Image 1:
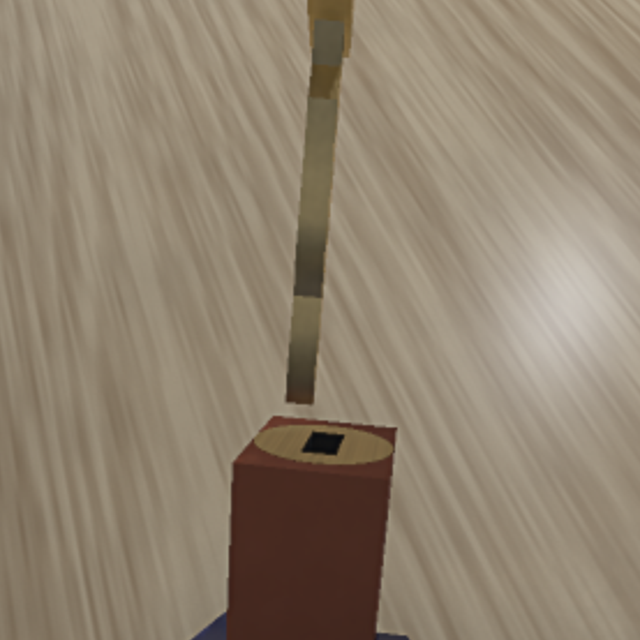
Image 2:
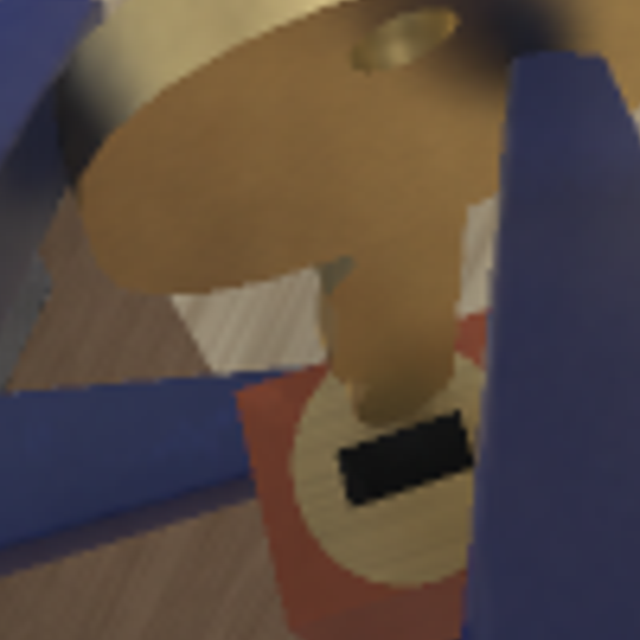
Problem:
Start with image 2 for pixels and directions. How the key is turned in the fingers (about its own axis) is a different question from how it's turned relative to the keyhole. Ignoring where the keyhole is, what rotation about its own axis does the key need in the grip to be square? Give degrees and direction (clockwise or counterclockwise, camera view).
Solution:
29° clockwise
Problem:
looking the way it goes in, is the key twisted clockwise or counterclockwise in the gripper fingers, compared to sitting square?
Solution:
counterclockwise
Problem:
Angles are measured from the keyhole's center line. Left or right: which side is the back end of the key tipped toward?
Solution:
Right
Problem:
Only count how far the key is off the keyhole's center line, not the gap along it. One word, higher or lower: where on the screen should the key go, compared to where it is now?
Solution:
lower
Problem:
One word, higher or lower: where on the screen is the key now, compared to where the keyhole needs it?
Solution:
higher
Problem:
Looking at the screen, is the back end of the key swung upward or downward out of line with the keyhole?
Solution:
upward
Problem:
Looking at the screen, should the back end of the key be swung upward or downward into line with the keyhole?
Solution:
downward
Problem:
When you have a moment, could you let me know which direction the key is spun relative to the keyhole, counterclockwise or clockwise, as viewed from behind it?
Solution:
Counterclockwise
